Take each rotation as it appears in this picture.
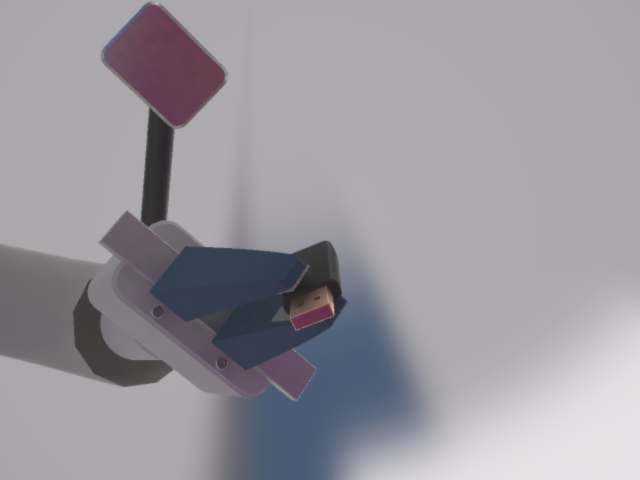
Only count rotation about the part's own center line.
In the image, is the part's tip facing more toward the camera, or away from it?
toward
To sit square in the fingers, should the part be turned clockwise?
no
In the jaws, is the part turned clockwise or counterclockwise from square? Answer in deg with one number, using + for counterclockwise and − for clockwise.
-23
